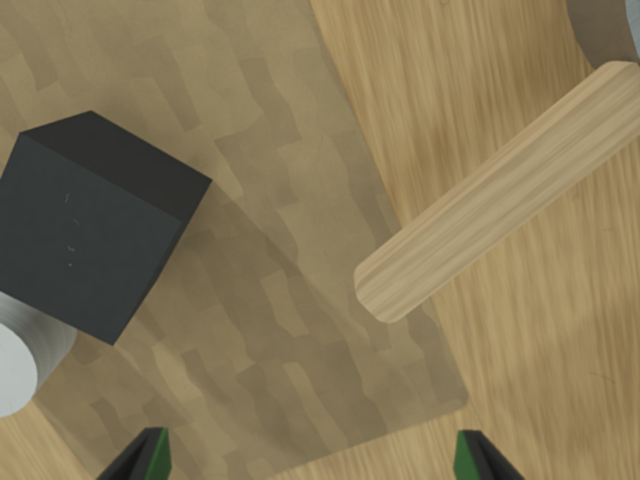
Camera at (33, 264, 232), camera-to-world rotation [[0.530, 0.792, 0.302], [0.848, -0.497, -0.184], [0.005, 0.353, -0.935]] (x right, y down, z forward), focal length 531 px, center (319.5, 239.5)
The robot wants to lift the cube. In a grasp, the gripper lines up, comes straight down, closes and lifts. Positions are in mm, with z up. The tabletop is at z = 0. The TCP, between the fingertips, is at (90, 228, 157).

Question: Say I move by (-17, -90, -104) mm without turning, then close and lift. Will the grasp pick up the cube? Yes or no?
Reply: No
